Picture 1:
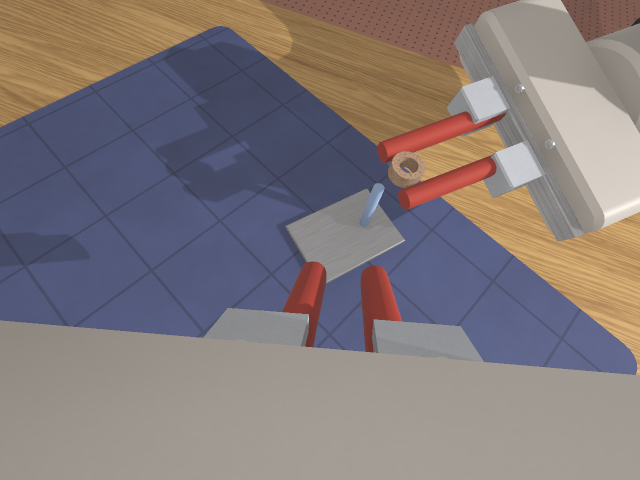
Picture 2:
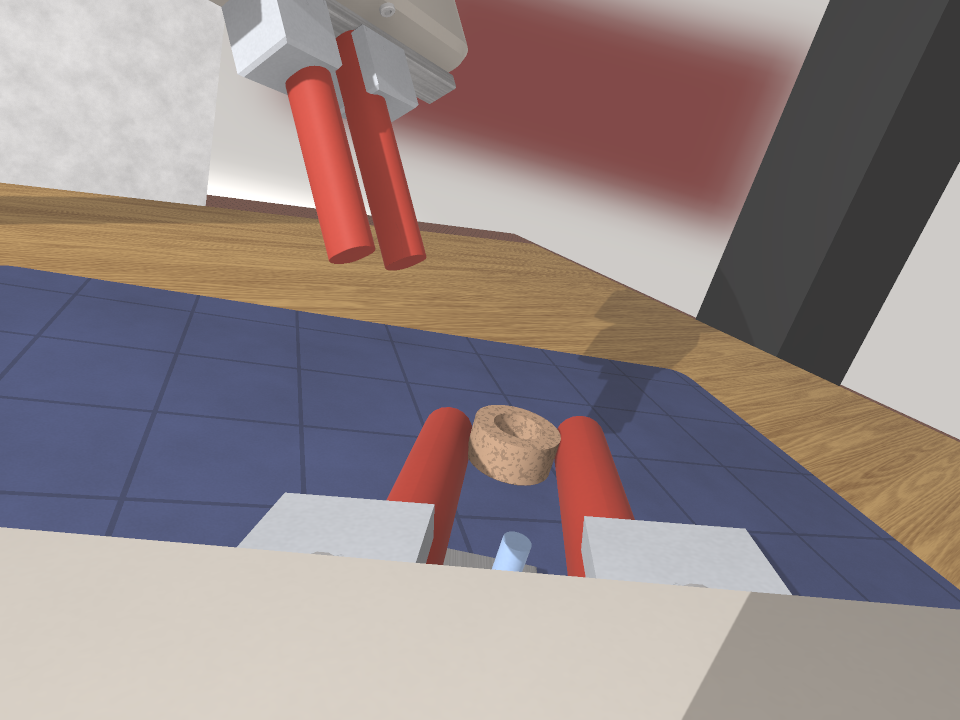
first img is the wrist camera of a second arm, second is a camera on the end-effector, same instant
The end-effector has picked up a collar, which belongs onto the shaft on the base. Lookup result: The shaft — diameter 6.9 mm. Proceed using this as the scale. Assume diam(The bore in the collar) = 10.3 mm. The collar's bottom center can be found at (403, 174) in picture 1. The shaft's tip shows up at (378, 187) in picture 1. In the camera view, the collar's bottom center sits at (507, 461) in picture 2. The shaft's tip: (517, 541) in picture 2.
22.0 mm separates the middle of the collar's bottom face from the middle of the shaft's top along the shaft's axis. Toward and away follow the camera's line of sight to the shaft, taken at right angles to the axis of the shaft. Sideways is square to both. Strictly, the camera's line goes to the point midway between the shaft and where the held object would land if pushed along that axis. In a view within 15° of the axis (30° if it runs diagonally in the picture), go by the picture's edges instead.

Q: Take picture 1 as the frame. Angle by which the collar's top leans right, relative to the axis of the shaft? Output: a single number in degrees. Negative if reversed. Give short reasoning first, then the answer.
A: Bottom at (403, 174)
10 mm back along its center line: (409, 163)
If it were straight, that would be at (409, 163)
The difference has a component of 0.3 px right
At about 1.94 px/mm, that's 0.3 / 1.94 = 0.2 mm
Its top leans asin(0.2 / 10) = 1° that way, so its bottom points left
Answer: 1
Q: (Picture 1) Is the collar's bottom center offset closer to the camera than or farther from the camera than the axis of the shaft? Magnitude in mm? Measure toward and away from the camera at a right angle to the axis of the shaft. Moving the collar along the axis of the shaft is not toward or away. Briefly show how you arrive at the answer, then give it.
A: Picture 1: bottom at (403, 174), shaft at (378, 187)
Picture 2: bottom at (507, 461), shaft at (517, 541)
Let g be the gap along the axis, d the offset away from picture 1's camera, and s the offset to the right in picture 1
s ≈ 9.6 mm
In picture 1 it looks 11.5 mm out along the axis: 0.6 g + 0.8 d - 0.03 s = 11.5
In picture 2 it looks 14.4 mm out along the axis: 0.82 g - 0.36 d - 0.44 s = 14.4
Solving: g = 22.0 mm, d = -1.7 mm
Answer: 1.7 mm closer
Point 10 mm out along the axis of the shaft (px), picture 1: (383, 178)
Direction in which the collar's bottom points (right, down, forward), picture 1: [-0.09, 0.41, 0.91]
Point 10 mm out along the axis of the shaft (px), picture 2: (530, 505)
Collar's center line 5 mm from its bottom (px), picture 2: (513, 440)
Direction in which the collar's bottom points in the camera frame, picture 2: [-0.24, 0.90, 0.37]
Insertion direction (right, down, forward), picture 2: [-0.26, 0.89, 0.37]
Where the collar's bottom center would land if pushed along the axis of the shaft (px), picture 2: (479, 544)
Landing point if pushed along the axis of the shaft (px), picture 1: (392, 196)
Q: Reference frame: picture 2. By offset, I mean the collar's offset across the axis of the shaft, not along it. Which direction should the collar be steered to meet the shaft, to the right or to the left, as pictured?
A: It should be steered to the right.
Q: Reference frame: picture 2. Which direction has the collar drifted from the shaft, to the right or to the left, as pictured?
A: It has drifted to the left.
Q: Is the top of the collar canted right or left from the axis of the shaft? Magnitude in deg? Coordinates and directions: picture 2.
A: 1 degree left
